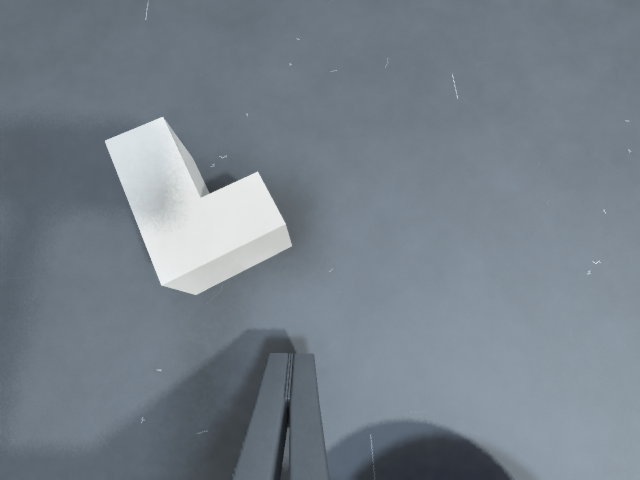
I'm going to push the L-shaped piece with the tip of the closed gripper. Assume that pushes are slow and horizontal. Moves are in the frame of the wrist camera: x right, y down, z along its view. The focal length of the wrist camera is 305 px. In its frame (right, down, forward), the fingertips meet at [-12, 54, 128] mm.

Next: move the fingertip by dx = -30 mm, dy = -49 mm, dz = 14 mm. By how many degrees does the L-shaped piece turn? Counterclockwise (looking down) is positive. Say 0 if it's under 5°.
0

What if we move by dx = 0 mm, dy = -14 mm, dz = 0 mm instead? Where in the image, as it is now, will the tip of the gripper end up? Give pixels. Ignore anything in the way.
[292, 335]

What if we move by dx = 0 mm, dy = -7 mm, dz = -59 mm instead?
[268, 449]

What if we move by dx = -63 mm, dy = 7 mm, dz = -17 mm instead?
[114, 406]
